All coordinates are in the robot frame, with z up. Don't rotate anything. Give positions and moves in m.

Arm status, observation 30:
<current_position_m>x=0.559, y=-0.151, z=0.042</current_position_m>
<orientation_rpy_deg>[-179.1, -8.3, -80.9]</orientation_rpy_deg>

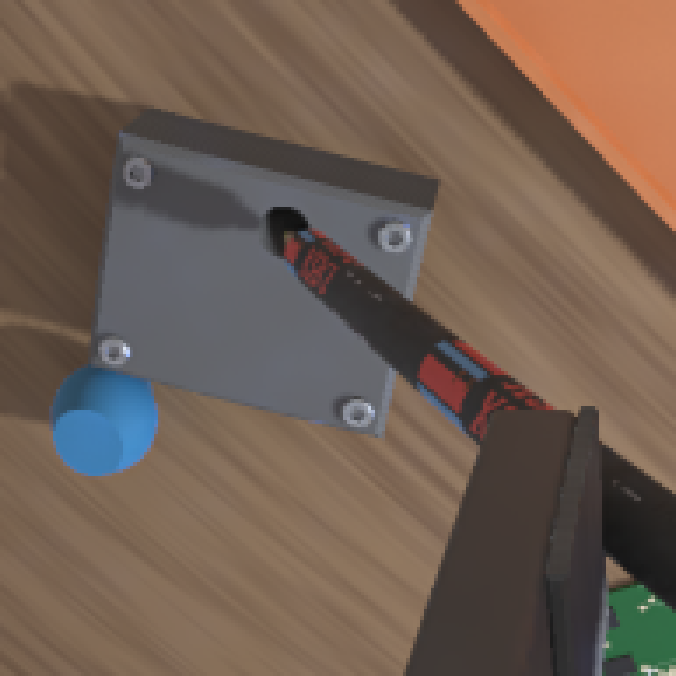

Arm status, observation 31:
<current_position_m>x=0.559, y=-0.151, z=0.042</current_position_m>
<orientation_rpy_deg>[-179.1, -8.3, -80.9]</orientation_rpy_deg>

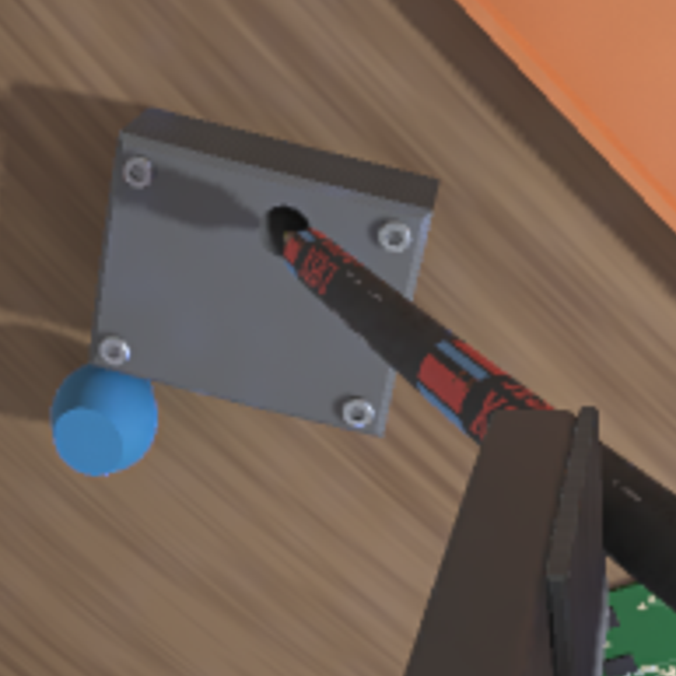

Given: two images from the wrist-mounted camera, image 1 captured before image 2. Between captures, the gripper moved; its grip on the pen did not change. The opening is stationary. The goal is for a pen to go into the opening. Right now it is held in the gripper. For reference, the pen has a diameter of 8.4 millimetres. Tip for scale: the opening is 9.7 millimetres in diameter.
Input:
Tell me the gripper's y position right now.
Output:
-0.151 m
